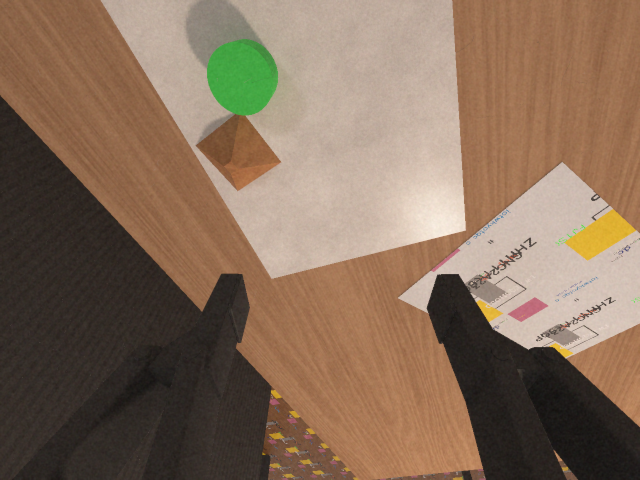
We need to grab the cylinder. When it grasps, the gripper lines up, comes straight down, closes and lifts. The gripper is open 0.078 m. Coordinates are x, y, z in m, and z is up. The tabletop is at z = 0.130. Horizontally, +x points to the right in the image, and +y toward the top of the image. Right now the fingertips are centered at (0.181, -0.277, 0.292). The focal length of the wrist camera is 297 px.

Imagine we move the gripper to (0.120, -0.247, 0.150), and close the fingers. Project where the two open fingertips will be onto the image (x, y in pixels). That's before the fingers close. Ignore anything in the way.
(197, 121) and (302, 120)

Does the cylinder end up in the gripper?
No.

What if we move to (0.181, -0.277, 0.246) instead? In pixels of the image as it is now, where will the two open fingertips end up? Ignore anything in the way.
(263, 228) and (406, 228)

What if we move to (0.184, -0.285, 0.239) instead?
(272, 232) and (406, 232)
